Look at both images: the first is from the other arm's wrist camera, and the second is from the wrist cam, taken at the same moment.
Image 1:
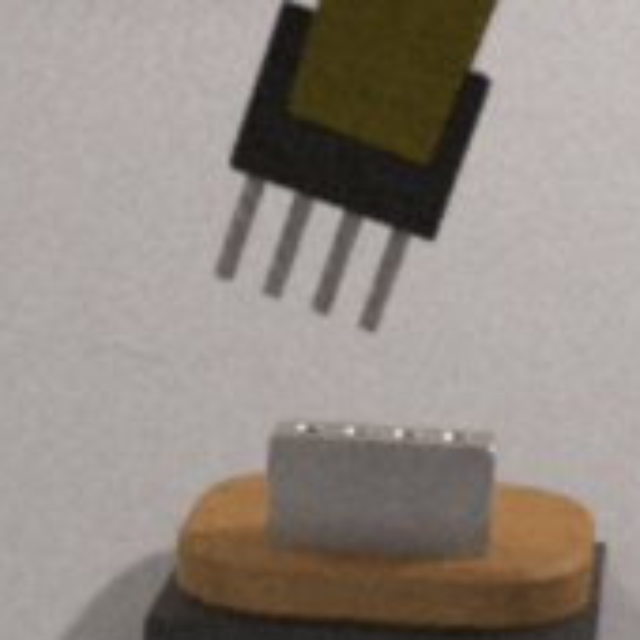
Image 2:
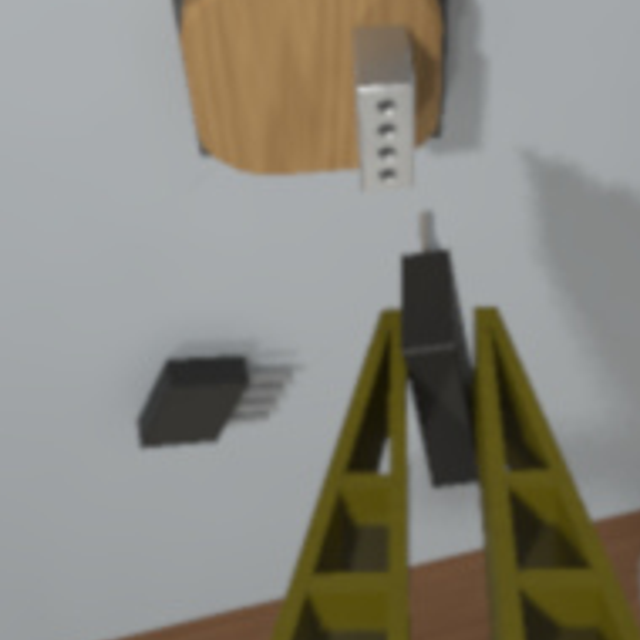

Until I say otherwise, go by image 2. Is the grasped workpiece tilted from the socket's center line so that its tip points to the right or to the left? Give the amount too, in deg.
right, 4°

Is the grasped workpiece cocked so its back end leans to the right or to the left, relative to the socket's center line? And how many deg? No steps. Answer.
left, 4°

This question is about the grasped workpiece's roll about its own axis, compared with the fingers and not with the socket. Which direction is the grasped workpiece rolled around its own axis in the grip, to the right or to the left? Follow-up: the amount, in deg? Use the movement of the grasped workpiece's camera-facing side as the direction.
left, 9°

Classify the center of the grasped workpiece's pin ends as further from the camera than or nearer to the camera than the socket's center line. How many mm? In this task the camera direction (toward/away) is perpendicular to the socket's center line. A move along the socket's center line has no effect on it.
further, 9.3 mm

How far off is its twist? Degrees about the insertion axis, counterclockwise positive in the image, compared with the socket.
+9

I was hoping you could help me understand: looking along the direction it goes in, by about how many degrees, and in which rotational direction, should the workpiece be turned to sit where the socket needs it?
9° clockwise

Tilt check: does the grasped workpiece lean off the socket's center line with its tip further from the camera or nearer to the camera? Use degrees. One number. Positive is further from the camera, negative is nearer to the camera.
18

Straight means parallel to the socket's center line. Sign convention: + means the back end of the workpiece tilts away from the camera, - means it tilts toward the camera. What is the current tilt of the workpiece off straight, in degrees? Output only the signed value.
-18

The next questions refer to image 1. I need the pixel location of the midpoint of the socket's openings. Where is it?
[384, 433]

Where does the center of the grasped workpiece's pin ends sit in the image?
[295, 304]

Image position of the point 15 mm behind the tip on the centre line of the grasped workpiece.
[345, 158]

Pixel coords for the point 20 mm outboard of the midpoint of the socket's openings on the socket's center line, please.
[391, 237]

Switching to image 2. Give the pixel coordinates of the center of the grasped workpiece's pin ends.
[436, 260]

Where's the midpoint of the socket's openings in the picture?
[387, 142]

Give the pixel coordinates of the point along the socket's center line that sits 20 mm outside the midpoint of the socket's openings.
[400, 267]

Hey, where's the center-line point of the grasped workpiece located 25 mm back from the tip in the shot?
[442, 406]

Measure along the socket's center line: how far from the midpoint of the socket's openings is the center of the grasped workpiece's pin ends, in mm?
13.8 mm

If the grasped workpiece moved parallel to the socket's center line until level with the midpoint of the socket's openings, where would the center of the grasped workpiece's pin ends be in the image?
[424, 177]

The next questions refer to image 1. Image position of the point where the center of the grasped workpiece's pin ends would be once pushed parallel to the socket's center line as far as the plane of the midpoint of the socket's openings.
[291, 440]
